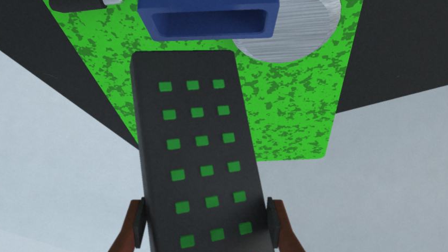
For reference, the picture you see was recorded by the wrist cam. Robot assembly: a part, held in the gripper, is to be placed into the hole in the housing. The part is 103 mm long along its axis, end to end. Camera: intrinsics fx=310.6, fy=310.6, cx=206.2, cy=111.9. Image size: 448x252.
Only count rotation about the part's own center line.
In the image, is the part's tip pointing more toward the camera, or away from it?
Away
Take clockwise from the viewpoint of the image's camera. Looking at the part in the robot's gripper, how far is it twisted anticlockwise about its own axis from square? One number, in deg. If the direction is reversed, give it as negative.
-18
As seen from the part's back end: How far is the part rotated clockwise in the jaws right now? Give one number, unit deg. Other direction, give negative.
18
